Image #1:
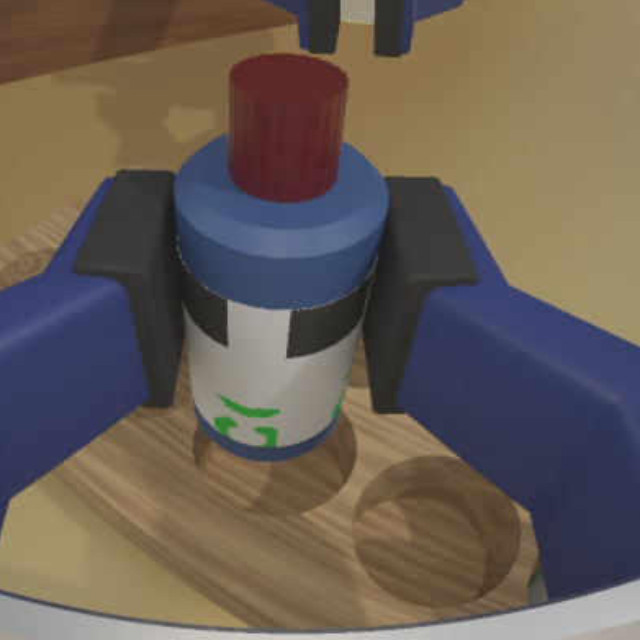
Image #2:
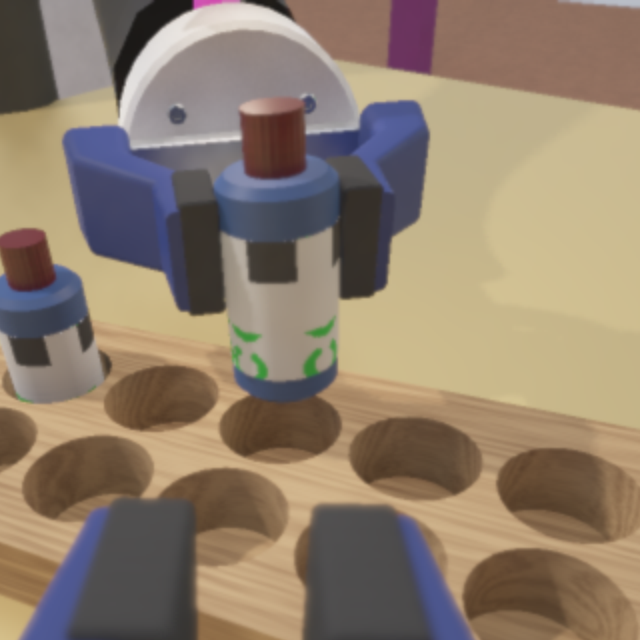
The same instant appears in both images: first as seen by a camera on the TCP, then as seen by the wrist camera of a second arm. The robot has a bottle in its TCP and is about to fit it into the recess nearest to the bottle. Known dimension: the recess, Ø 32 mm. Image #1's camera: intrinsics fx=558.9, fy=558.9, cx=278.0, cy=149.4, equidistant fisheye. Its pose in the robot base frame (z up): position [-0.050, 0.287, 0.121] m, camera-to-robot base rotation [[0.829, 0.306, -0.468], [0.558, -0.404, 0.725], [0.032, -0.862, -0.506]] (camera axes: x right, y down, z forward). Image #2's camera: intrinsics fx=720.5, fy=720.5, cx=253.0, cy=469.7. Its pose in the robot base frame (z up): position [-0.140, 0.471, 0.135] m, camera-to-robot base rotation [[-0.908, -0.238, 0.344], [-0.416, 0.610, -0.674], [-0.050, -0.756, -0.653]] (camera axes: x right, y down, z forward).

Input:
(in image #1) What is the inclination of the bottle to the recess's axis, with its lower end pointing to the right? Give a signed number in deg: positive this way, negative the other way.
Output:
-1

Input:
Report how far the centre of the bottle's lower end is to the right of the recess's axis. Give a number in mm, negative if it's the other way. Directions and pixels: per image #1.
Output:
-2

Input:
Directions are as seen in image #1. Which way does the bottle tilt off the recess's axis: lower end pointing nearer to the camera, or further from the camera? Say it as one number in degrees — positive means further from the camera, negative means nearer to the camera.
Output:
1

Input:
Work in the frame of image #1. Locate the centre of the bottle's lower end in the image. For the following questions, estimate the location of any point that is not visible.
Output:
[266, 403]

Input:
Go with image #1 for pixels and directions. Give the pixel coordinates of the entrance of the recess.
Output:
[275, 443]

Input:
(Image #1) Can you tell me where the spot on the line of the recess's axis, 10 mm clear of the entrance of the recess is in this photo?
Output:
[276, 417]

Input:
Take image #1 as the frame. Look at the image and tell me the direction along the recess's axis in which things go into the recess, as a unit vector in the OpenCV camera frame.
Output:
[-0.03, 0.86, 0.51]

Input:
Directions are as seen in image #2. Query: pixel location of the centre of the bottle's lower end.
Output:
[286, 378]

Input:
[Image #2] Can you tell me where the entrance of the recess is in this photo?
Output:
[280, 424]

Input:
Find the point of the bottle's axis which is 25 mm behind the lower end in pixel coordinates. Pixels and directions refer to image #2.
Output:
[281, 283]

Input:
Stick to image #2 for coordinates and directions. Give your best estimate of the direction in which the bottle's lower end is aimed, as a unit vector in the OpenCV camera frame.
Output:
[0.07, 0.77, 0.63]

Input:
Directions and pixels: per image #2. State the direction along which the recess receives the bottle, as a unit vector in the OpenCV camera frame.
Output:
[0.05, 0.76, 0.65]

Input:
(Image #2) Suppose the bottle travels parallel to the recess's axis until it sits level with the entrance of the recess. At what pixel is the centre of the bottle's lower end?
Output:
[287, 423]

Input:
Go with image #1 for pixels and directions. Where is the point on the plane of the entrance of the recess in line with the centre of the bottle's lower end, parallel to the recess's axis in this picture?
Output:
[265, 442]

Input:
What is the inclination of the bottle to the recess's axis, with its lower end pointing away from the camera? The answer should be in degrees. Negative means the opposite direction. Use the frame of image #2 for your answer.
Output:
-1
